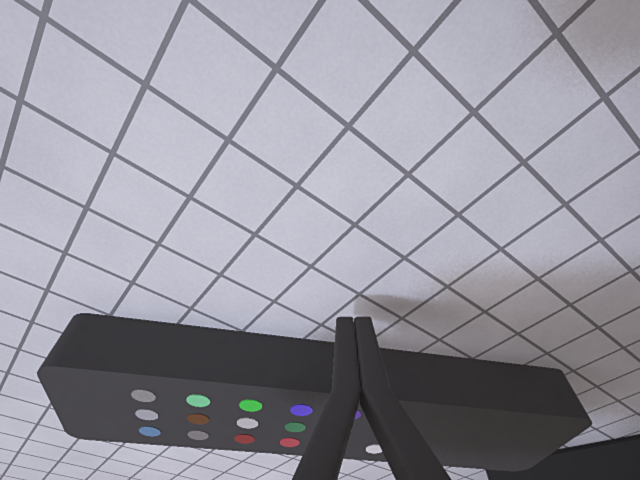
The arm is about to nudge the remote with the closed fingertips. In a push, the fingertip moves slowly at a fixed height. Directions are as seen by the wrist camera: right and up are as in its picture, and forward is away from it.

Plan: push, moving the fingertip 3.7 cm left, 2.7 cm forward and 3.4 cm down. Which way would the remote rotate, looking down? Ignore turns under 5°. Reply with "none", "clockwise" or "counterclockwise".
counterclockwise
